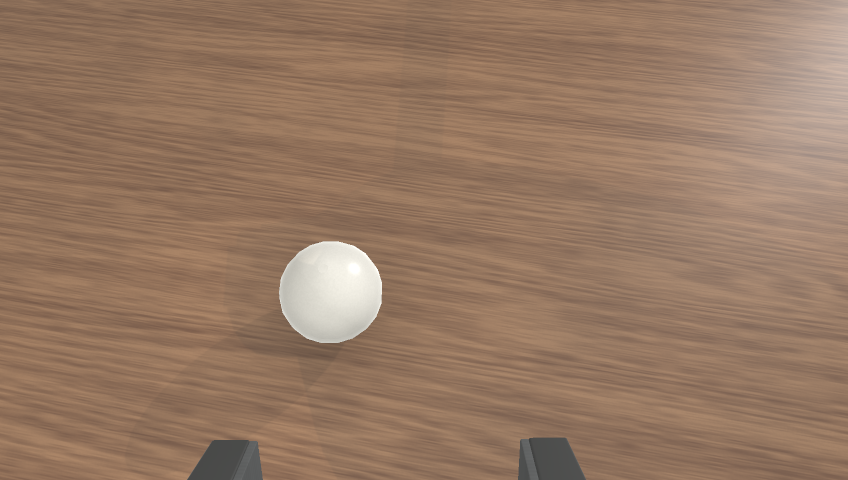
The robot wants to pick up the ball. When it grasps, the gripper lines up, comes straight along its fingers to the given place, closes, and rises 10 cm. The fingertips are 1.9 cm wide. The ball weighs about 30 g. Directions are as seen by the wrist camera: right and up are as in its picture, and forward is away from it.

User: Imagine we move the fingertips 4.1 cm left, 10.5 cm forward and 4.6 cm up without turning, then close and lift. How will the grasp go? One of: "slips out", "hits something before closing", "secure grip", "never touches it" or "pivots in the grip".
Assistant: secure grip
